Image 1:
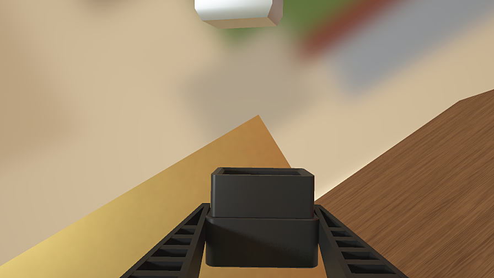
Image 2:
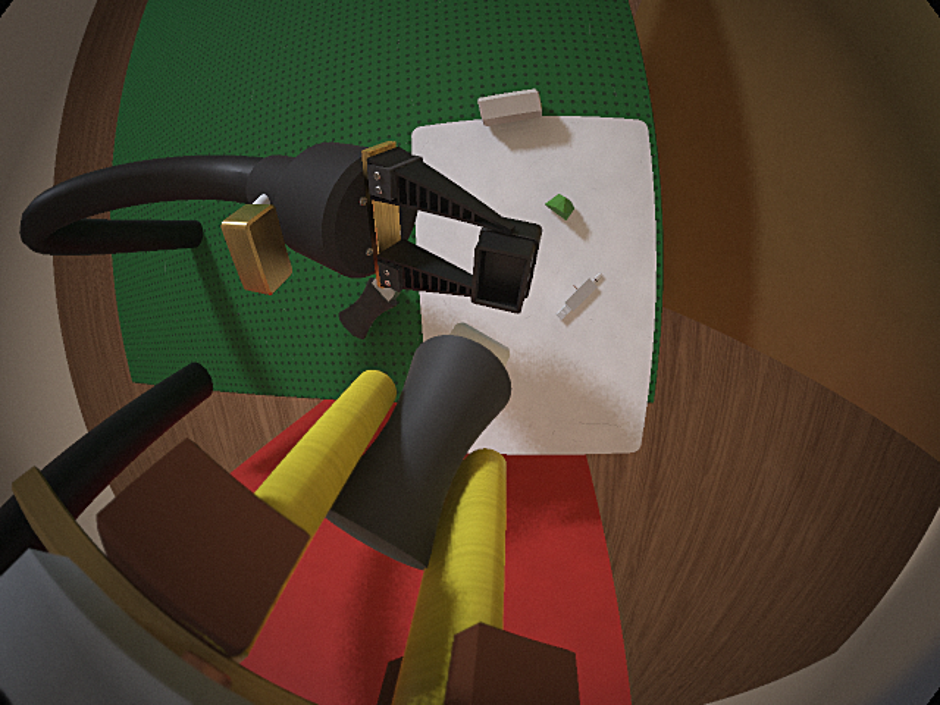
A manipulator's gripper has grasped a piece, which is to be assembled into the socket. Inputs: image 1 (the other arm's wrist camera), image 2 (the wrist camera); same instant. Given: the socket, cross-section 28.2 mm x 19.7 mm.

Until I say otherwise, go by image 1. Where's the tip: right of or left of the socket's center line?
left

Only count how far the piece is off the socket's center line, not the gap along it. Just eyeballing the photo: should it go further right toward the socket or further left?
It should go further right.

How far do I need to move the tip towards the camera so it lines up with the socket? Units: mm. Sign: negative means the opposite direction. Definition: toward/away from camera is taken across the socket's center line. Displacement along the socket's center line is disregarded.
2.1

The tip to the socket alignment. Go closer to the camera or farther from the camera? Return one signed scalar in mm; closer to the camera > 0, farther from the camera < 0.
2.1

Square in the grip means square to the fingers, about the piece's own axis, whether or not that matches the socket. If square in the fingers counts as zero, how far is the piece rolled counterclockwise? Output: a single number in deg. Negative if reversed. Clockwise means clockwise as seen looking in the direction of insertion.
10

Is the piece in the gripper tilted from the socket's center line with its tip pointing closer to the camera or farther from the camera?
farther

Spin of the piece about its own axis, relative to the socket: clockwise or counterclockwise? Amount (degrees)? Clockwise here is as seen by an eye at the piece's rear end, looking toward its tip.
16 deg clockwise
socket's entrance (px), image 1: (261, 171)
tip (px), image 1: (240, 23)
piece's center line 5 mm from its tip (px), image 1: (240, 9)
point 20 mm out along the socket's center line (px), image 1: (262, 115)
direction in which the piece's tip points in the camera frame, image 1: [-0.01, 0.99, 0.15]
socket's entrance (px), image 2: (499, 281)
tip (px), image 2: (474, 355)
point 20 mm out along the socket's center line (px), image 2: (489, 308)
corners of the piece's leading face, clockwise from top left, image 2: (463, 321), (508, 347), (483, 383), (444, 361)
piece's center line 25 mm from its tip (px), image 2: (441, 411)
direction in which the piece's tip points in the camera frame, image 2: [0.40, -0.67, 0.62]
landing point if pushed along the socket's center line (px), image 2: (505, 268)
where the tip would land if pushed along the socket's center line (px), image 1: (239, 170)
